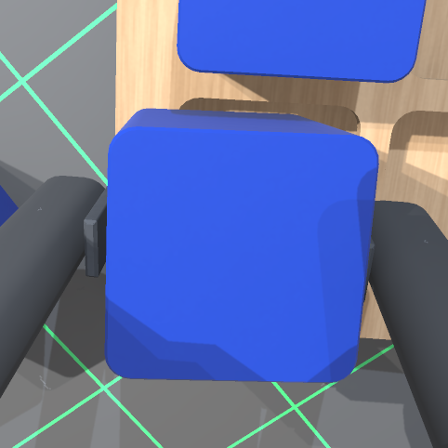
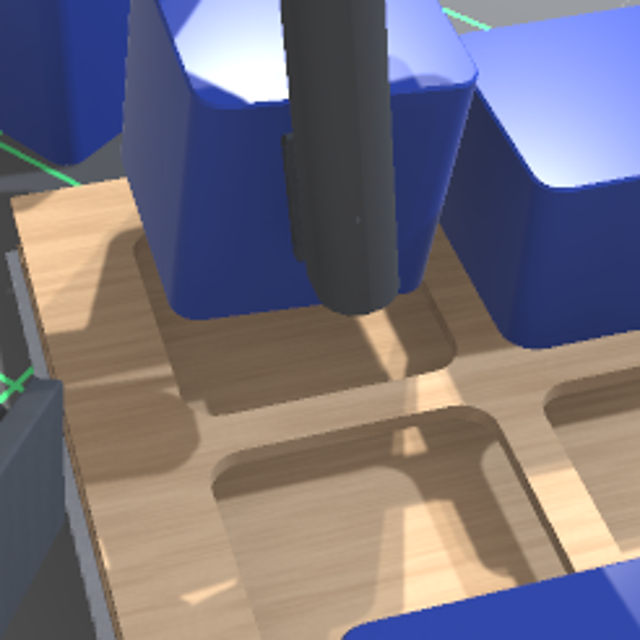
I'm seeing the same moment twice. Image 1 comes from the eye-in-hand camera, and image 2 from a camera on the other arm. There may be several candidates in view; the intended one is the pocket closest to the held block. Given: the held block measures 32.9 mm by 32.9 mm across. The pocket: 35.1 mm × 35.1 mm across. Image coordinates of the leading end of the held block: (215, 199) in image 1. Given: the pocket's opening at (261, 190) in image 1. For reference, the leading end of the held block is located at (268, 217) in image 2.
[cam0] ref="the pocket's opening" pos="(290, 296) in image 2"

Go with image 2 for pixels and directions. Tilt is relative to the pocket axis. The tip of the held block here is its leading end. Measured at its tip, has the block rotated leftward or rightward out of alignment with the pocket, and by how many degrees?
Leftward, 6.5°
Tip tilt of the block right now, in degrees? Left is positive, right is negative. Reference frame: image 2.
+6.5°
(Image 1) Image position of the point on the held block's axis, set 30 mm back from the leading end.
(235, 254)
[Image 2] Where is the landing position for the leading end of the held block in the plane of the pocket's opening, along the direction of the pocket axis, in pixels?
(268, 251)
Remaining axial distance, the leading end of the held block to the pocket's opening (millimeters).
5.9 mm
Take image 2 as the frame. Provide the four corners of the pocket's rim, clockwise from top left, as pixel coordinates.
(126, 233), (376, 188), (468, 365), (189, 422)
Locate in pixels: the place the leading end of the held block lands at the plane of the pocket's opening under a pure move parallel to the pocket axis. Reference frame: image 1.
(215, 189)
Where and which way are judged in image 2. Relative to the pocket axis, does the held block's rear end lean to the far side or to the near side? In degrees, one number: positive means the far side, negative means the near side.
-2.4
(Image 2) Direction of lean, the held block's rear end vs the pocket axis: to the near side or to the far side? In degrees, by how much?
Near side, 2.4°
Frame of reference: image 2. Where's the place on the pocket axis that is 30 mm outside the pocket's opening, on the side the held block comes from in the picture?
(294, 104)
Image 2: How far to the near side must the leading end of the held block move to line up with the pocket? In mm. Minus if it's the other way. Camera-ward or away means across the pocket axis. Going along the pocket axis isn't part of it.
8.5
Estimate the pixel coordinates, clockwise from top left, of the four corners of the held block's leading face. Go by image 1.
(129, 107), (310, 114), (295, 284), (125, 279)
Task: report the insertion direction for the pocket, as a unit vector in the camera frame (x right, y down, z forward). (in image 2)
[-0.01, 0.70, 0.71]
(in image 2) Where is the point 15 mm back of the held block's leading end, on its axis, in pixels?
(282, 127)
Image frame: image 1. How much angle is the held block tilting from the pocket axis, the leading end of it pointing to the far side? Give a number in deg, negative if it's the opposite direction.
4.5
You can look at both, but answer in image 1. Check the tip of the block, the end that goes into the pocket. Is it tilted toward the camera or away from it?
Away from it
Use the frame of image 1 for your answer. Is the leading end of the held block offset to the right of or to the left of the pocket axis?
Left
